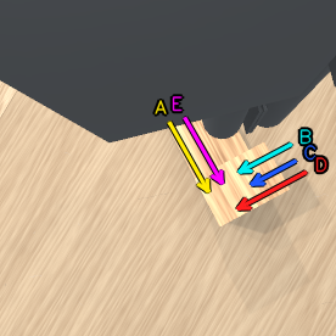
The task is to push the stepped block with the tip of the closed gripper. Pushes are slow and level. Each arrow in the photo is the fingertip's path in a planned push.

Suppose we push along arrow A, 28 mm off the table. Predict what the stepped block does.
It slides, and turns counterclockwise by about 15° (seen from above).
